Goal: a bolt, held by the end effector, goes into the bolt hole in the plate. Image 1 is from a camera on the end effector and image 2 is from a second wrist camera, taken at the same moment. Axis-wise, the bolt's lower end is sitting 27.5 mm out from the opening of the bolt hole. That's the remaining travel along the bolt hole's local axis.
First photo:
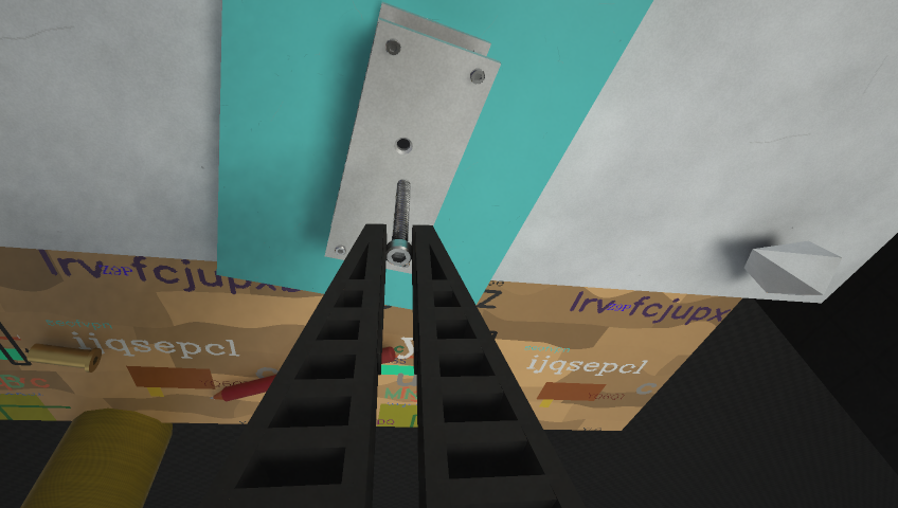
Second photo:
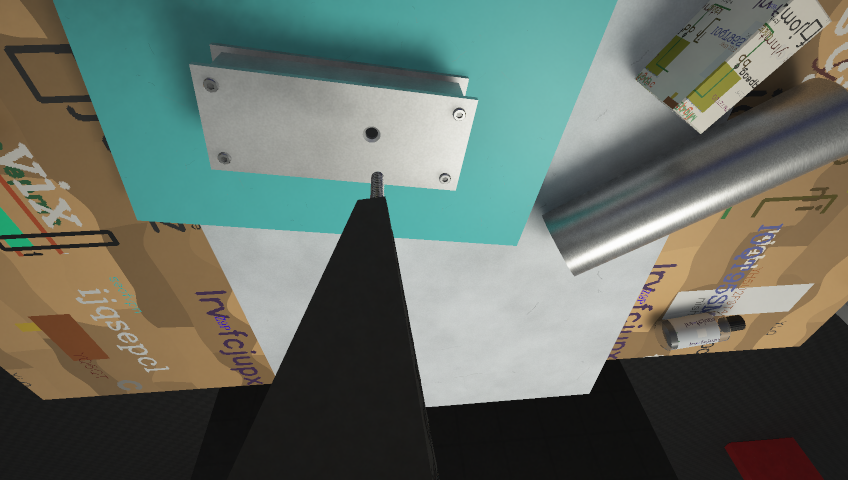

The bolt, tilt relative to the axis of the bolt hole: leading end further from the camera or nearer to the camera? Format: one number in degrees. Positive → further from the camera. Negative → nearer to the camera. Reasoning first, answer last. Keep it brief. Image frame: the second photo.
If it were straight, the bolt would be seen about 33° from end-on
It's seen about 31° from end-on
Its back end leans 33 - 31 = 2° nearer to the camera, so its leading end points further from the camera
=> 2
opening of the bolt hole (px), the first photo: (403,146)
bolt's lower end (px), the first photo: (403,184)
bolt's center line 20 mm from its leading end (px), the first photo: (400,228)
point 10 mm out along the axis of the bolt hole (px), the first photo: (403,161)
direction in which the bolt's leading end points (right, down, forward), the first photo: [-0.04, -0.66, 0.75]
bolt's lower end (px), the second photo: (377,176)
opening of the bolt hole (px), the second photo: (371,134)
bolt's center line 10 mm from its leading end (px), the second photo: (377,195)
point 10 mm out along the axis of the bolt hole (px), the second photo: (371,148)
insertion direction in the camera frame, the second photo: [-0.07, -0.66, 0.75]
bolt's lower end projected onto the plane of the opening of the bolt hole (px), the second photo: (378,134)
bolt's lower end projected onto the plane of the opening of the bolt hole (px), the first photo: (403,139)
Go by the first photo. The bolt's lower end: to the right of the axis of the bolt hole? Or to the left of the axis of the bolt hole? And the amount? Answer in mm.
0.1 mm right
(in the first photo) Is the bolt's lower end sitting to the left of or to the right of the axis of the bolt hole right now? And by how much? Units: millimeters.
0.1 mm right
